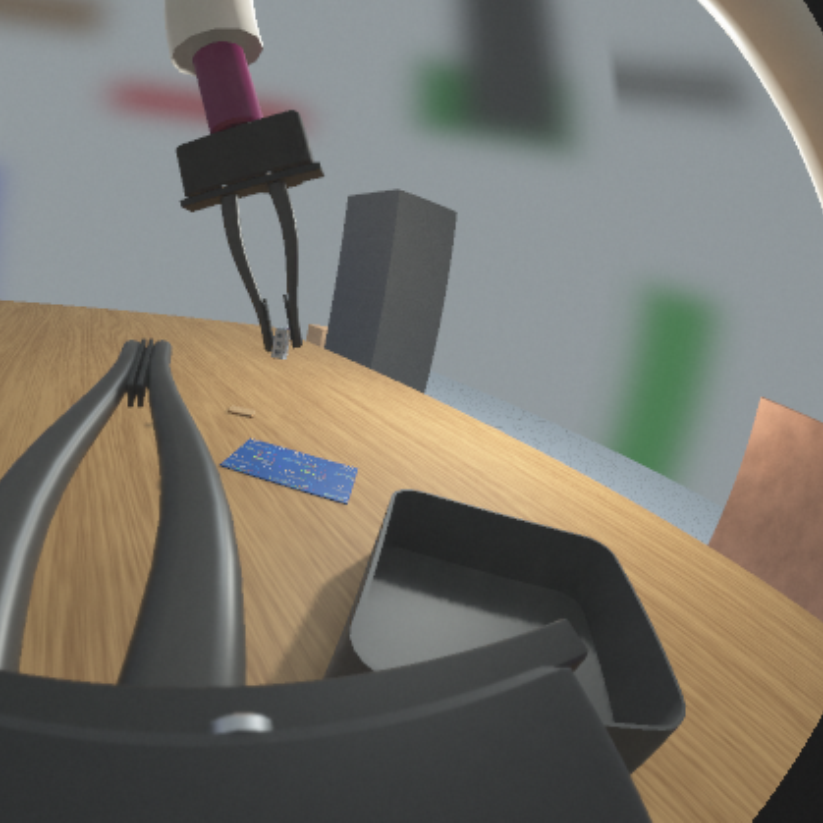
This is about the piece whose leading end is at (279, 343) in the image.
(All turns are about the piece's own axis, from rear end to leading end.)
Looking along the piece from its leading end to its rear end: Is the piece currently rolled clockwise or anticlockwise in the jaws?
clockwise
